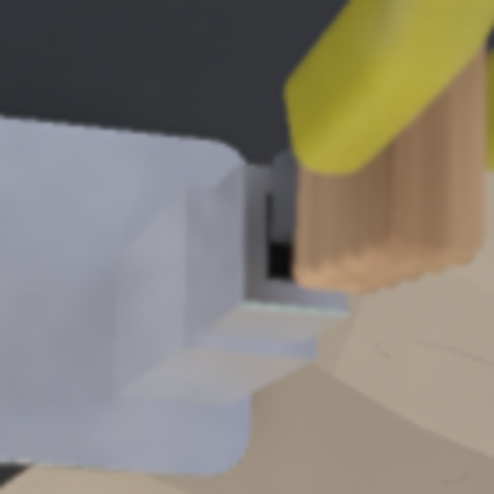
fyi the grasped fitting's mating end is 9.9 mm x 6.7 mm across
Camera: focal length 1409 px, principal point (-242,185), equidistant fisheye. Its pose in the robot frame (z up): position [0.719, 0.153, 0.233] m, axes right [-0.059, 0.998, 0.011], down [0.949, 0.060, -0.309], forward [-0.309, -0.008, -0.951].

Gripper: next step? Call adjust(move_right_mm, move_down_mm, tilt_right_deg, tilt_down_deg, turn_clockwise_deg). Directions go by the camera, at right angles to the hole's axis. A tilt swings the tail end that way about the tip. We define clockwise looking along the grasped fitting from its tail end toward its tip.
adjust(-0.3, 4.1, 1, -7, -1)
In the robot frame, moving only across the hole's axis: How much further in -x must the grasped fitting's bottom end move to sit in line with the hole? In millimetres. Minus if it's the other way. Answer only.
-4.1
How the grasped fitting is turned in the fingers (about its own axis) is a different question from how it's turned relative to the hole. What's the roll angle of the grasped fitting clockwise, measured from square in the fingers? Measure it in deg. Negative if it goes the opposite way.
6.9
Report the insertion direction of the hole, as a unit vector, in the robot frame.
[0.00, 0.00, -1.00]
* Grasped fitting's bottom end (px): (296,203)
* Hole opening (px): (295,238)
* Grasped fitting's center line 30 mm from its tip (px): (402,148)
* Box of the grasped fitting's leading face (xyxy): [269, 160, 322, 245]
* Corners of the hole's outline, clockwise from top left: (266,192), (323,198), (325,285), (266,279)
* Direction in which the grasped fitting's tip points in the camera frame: [0.01, 0.19, 0.98]
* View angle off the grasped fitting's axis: 23.7 deg
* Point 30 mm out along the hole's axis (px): (403,154)
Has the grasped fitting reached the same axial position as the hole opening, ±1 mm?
Yes
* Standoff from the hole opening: 0.8 mm
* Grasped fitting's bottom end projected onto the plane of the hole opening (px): (294,204)
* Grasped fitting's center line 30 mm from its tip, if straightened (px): (403,112)
